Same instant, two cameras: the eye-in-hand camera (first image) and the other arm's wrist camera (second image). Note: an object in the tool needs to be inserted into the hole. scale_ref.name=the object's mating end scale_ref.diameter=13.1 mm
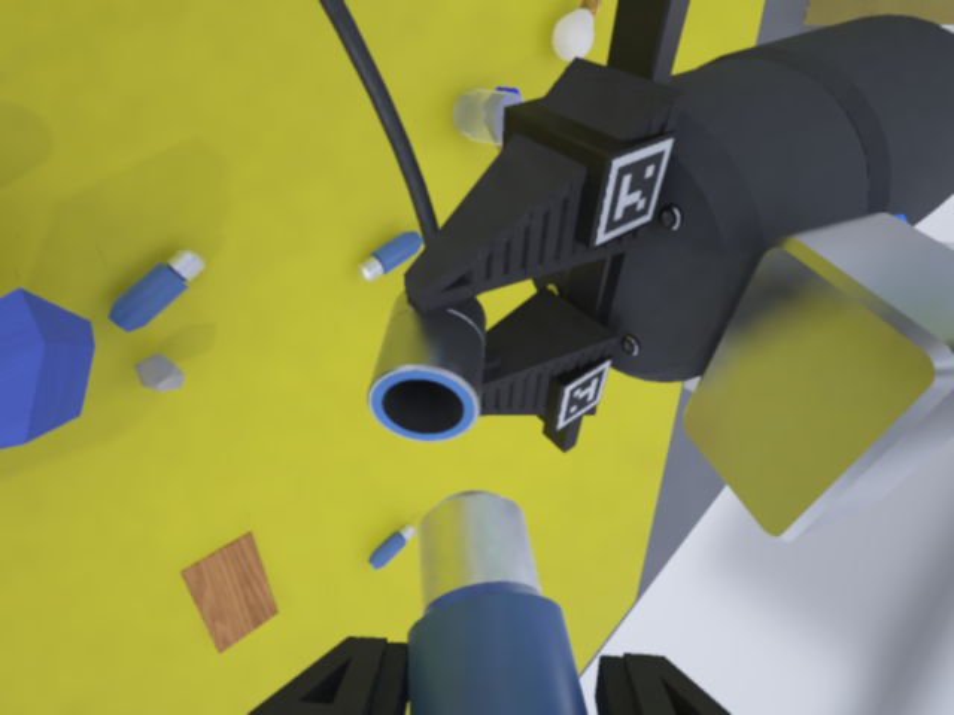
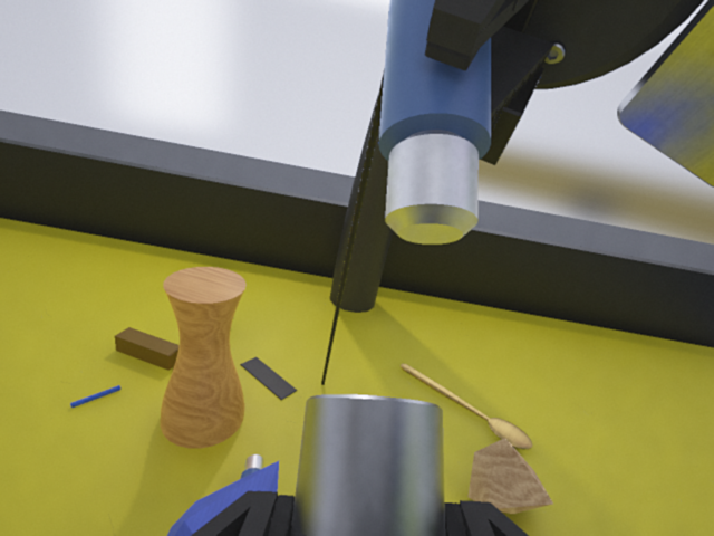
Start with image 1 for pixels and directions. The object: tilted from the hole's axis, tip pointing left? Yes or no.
yes
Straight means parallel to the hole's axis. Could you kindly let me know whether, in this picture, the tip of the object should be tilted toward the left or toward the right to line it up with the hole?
The tip should be tilted toward the right.
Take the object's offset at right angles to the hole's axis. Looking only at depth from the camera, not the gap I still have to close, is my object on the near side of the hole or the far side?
It's on the near side.
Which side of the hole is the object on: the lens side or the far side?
the lens side
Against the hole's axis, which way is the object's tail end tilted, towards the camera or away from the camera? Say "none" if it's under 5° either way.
none
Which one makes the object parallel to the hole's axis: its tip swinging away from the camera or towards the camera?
towards
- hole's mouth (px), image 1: (423, 407)
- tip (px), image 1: (469, 511)
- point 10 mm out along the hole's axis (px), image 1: (414, 456)
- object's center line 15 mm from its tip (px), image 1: (487, 638)
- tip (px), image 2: (430, 234)
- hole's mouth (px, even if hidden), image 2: (373, 403)
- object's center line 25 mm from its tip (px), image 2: (435, 84)
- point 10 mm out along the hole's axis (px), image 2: (377, 334)
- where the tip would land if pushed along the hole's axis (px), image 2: (431, 399)
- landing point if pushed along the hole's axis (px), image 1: (479, 383)
